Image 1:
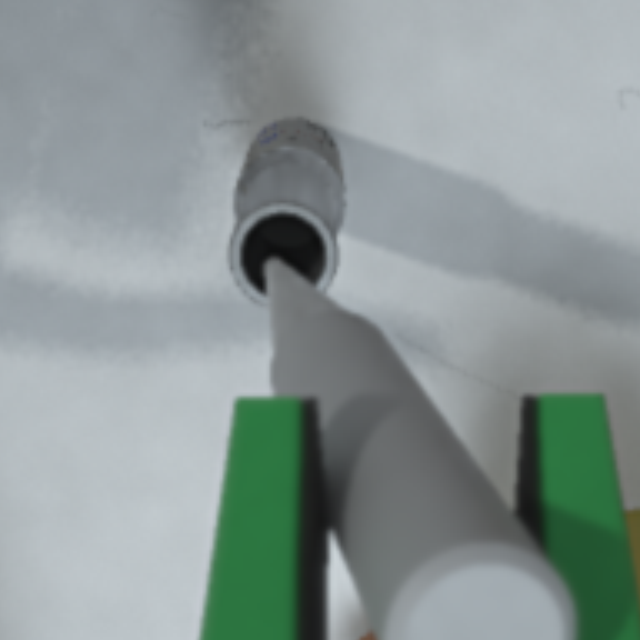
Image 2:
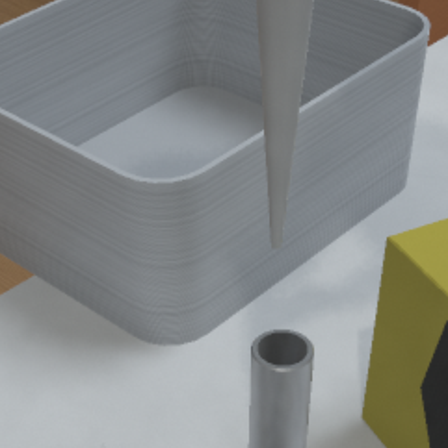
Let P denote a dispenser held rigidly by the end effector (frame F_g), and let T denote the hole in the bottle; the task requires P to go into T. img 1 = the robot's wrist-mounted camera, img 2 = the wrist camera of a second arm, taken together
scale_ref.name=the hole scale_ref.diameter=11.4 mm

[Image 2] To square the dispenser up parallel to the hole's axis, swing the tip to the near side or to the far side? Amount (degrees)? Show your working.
Tip at (276,246)
30 mm back along its center line: (281,104)
If it were straight, that would be at (282,113)
The difference has a component of 10.6 px to the far side
At about 2.74 px/mm, that's 10.6 / 2.74 = 3.9 mm
Its tail end leans asin(3.9 / 30) = 7° that way, so its tip points to the near side
Answer: Far side, 7°
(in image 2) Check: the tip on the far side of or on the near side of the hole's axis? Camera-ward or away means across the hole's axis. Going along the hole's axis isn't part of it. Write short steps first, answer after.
Tip at (276,246), hole at (282,348)
Gap along the axis ≈ 29.3 mm
Pushed straight in, it lands at (271,352)
Its miss has a component of 4.6 px to the near side
Scale that way ≈ 2.98 px/mm
Offset = 4.6 / 2.98 = 1.5 mm
Answer: Near side
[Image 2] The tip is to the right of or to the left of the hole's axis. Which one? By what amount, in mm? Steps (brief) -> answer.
Tip at (276,246), hole at (282,348)
Gap along the axis ≈ 29.3 mm
Pushed straight in, it lands at (271,352)
Its miss has a component of 10.8 px left
Scale that way ≈ 4.46 px/mm
Offset = 10.8 / 4.46 = 2.4 mm
Answer: Left, 2.4 mm
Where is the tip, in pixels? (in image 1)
(273,267)
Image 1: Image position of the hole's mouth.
(283,256)
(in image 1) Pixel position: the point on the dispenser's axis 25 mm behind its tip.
(298,311)
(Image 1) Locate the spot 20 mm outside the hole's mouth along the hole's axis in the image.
(280,279)
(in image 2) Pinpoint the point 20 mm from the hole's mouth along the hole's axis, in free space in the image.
(286,278)
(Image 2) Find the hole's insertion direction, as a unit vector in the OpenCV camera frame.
[0.03, 0.70, 0.71]
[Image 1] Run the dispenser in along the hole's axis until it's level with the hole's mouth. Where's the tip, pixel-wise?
(278,234)
